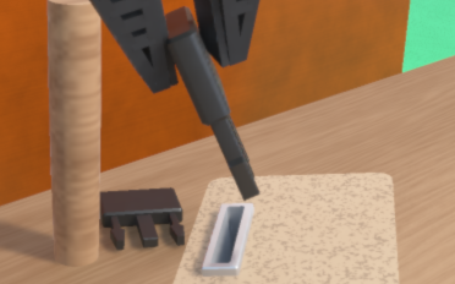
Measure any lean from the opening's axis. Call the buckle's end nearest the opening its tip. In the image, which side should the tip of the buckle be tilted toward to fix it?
Left
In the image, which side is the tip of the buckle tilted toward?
Right
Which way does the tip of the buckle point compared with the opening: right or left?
Right
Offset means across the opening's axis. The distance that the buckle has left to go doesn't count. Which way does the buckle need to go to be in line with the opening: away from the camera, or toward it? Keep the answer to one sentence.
It needs to go toward the camera.
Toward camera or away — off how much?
3.3 mm away from the camera.
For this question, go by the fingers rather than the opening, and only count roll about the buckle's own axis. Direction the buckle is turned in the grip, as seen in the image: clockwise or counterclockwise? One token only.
clockwise
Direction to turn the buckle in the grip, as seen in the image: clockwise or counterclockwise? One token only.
counterclockwise
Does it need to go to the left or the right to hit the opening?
left
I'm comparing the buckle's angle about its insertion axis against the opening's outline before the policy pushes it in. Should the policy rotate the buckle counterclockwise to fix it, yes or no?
No.
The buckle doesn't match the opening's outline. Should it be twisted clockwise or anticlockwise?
clockwise
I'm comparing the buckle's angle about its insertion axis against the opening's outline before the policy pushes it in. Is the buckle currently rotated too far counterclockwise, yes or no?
Yes.
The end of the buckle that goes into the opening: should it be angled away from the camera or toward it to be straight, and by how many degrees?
Away from the camera, 3°
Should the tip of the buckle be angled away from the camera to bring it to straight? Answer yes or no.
yes
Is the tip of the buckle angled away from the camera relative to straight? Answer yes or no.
no
